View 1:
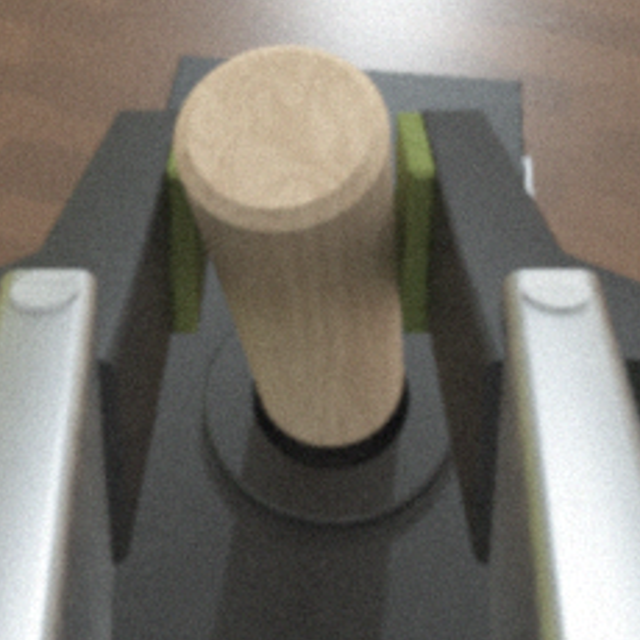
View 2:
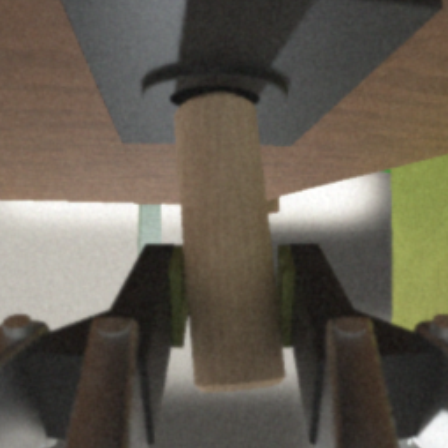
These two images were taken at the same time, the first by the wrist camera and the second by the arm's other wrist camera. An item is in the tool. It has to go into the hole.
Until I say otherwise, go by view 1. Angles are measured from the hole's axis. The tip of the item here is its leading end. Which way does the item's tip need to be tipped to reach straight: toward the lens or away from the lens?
Toward the lens, by 11°.
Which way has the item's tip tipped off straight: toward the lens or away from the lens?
Away from the lens, by 11°.
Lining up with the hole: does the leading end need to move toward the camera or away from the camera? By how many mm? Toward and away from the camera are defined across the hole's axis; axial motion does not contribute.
1.6 mm toward
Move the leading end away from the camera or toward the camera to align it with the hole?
Toward
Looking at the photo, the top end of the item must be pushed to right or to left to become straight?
right
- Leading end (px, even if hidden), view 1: (331, 375)
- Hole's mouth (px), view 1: (330, 393)
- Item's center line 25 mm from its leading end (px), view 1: (314, 295)
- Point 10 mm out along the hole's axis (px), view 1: (332, 351)
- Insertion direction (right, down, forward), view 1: [0.00, 0.72, 0.69]
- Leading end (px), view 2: (214, 109)
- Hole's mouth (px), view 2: (214, 99)
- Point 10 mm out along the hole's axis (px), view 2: (214, 143)
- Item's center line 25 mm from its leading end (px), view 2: (224, 217)
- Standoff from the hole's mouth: 1.7 mm
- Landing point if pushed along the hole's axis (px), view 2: (214, 101)
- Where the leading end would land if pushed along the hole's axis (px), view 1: (330, 382)
